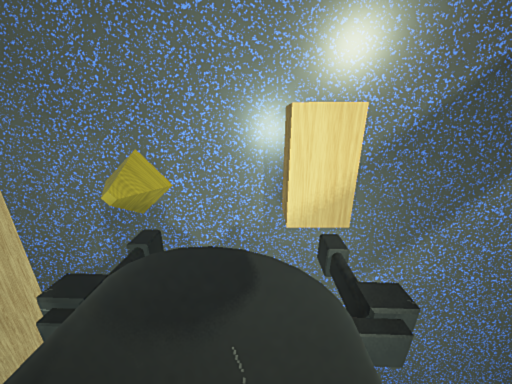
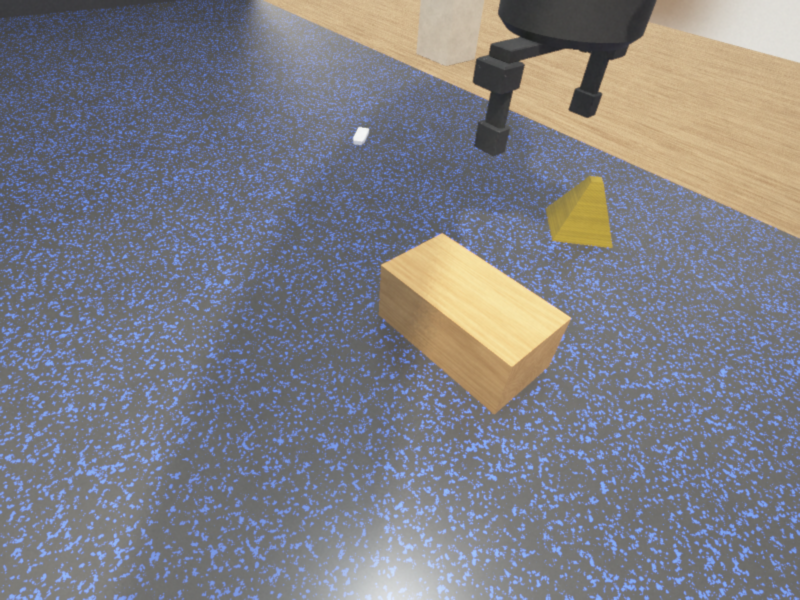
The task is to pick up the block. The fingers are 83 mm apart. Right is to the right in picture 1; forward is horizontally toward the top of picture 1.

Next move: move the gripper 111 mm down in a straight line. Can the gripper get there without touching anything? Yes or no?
No
